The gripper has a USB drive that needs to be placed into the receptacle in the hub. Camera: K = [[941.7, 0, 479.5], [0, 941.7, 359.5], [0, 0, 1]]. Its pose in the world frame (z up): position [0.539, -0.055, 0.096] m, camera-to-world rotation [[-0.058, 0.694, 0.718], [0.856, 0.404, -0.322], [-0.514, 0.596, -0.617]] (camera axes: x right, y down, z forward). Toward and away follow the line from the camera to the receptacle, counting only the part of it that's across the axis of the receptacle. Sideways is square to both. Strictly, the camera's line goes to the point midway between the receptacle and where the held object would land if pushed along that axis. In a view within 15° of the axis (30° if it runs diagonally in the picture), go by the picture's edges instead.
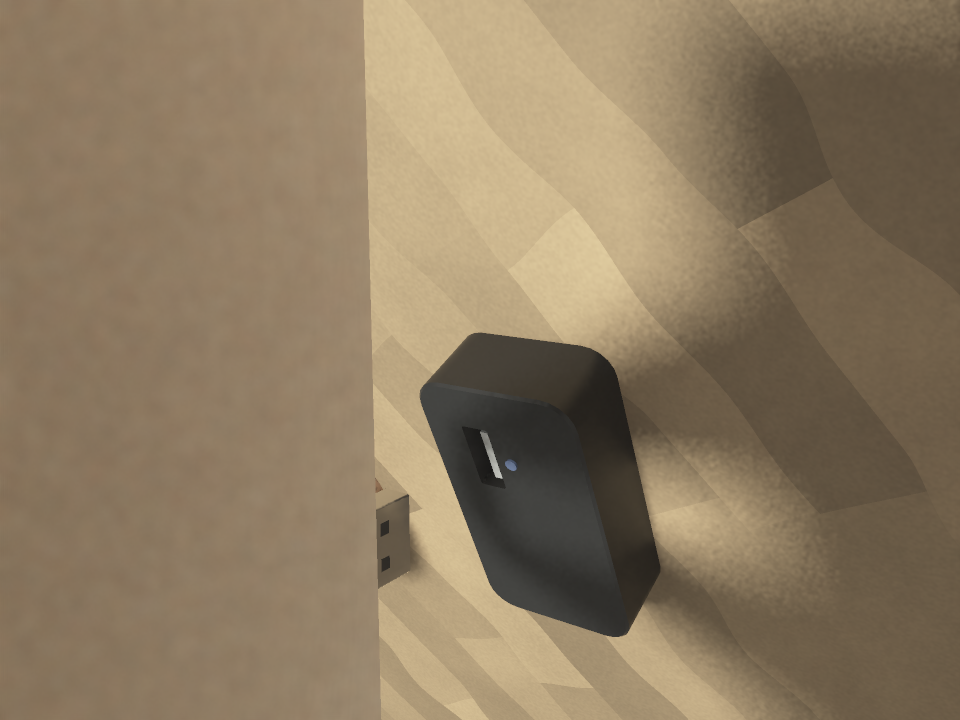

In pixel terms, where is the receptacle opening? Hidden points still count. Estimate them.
[484, 458]
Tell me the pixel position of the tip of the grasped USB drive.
[398, 529]
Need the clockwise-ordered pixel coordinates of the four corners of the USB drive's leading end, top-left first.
[386, 487], [410, 493], [411, 571], [387, 563]
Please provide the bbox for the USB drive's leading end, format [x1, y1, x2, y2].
[386, 487, 411, 571]
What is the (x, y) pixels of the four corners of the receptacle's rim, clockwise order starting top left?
[461, 425], [486, 431], [506, 489], [481, 483]
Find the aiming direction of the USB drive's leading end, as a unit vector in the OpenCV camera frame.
[0.57, -0.18, 0.80]
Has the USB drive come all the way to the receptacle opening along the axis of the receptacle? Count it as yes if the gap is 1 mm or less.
No
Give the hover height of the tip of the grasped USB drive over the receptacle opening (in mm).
18
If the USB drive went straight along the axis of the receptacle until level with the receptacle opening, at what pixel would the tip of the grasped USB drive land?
[463, 449]
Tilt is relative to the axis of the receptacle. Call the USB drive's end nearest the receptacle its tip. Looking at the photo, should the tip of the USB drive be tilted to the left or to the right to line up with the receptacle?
To the left.
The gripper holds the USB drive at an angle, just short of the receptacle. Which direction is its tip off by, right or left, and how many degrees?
Right, 17 degrees
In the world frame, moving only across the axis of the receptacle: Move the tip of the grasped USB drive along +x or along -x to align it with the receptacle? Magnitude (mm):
1 mm -x
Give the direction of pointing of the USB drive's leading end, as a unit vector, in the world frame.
[0.42, 0.16, -0.89]
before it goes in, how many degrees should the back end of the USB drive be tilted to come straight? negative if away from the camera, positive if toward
-21°
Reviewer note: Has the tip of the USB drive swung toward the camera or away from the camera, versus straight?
The tip has swung 21° away from the camera.
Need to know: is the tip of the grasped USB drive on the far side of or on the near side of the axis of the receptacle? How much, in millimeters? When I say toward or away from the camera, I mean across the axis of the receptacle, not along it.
2 mm to the far side
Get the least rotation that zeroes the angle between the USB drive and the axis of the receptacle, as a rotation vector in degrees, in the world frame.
[-10, 25, 0]
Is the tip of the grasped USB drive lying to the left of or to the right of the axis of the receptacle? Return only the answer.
Left
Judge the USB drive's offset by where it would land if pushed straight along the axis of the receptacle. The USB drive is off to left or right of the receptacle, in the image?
Left
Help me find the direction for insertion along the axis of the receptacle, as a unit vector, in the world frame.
[0.00, 0.00, -1.00]
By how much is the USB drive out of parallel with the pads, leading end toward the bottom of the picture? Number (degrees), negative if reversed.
0
